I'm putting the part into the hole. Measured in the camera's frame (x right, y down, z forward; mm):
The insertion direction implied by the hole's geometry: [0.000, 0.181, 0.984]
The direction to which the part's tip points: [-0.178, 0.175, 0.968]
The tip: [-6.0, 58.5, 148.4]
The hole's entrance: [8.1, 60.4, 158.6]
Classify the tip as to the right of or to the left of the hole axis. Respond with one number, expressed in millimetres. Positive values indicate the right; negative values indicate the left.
-14
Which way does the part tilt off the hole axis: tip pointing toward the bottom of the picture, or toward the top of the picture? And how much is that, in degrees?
0 degrees
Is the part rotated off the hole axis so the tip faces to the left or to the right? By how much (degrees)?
10 degrees left
